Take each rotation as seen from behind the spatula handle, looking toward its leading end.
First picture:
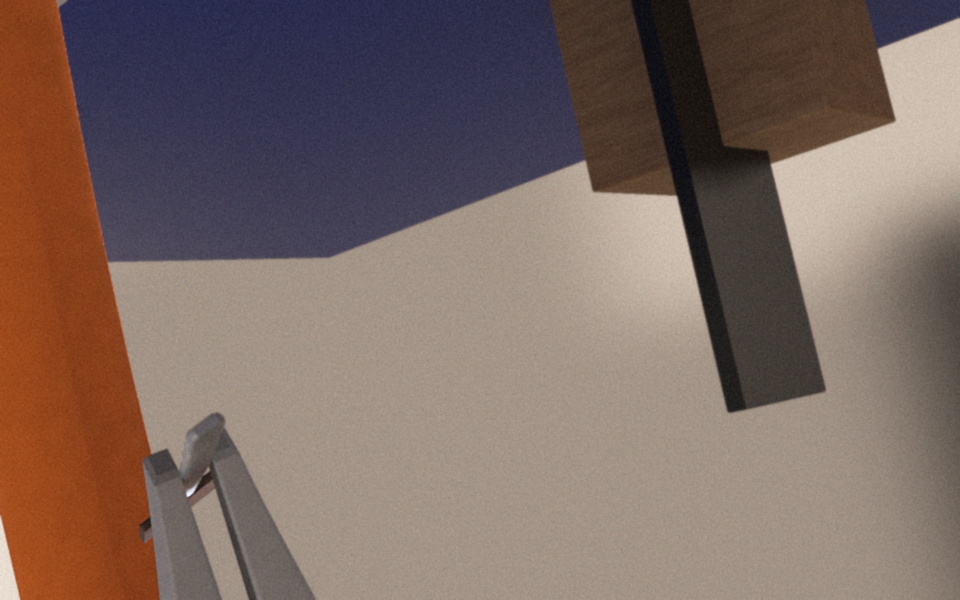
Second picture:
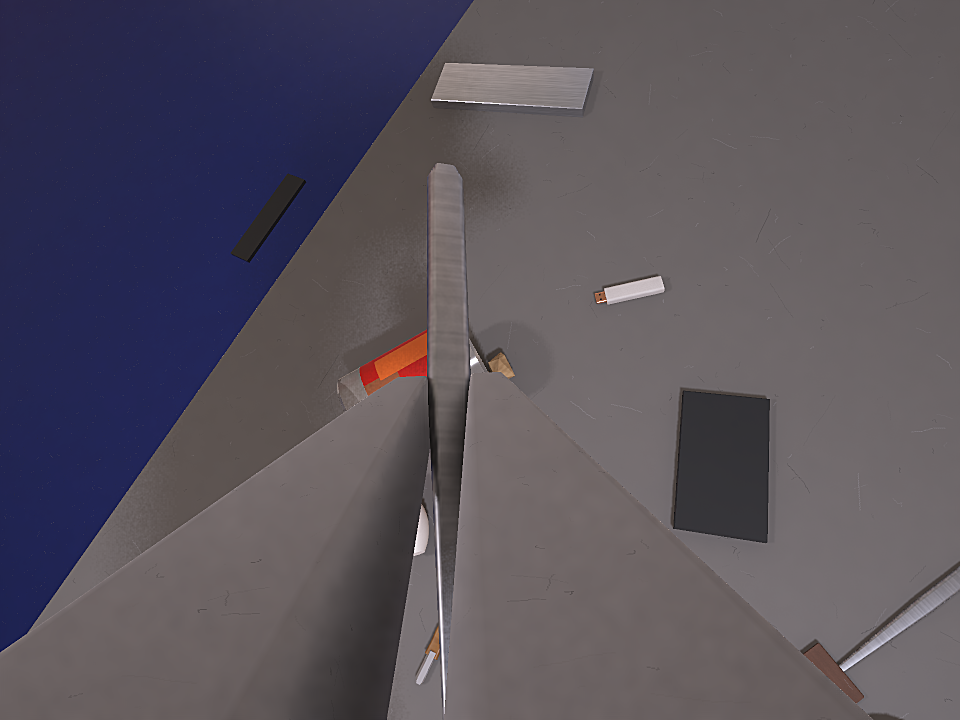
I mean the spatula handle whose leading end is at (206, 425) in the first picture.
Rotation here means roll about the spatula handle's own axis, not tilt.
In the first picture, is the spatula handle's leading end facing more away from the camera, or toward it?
Toward
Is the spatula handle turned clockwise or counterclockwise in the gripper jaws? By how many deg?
Clockwise, 16 degrees
